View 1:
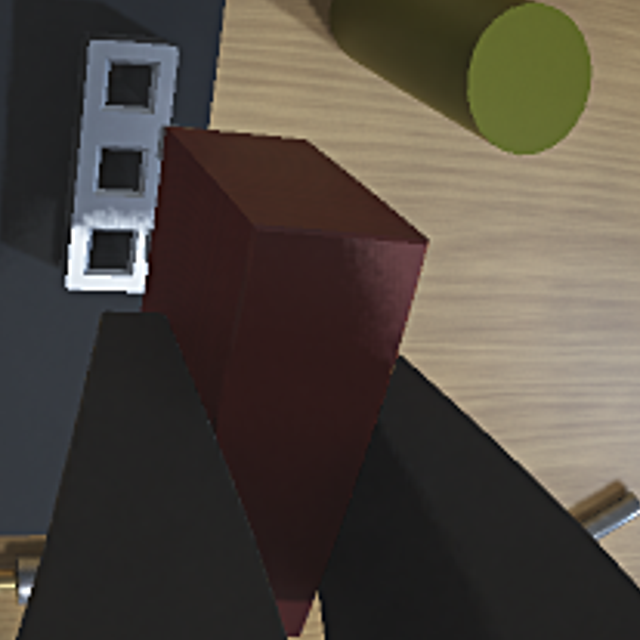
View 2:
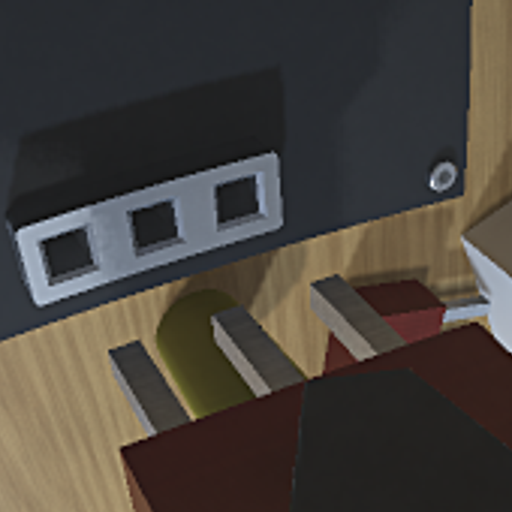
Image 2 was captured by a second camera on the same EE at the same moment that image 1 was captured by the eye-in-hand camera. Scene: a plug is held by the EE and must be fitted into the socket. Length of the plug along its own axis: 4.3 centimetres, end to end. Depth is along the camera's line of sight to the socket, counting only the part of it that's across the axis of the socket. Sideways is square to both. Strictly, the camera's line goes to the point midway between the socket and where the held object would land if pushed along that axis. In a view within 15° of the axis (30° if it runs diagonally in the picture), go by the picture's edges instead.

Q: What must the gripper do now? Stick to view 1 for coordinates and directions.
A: It's lined up and straight, so slide it straight in.
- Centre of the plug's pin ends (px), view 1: (160, 243)
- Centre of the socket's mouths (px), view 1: (120, 171)
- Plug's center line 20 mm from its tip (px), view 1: (207, 325)
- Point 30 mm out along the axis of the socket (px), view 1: (174, 258)
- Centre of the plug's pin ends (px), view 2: (228, 322)
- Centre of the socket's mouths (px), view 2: (157, 226)
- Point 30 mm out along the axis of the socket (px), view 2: (260, 351)
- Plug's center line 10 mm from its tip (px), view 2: (269, 374)
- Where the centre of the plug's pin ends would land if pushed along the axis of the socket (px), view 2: (151, 228)
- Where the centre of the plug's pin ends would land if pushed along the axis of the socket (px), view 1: (120, 177)
